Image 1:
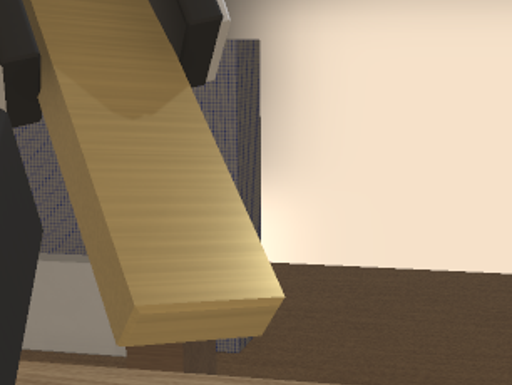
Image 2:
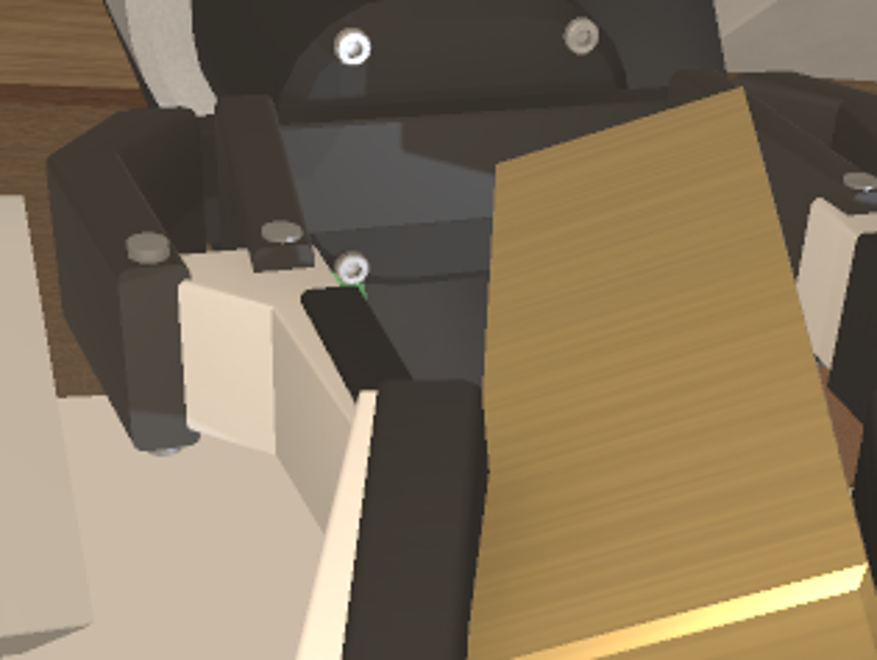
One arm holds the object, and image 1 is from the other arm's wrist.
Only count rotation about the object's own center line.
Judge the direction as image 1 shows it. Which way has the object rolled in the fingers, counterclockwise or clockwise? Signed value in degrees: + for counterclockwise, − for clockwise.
-18
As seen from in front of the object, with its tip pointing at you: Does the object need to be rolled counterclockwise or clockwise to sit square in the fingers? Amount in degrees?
counterclockwise, 18°
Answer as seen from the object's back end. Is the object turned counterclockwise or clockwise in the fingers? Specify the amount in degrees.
counterclockwise, 18°
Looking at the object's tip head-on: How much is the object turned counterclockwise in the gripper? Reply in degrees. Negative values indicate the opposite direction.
-18
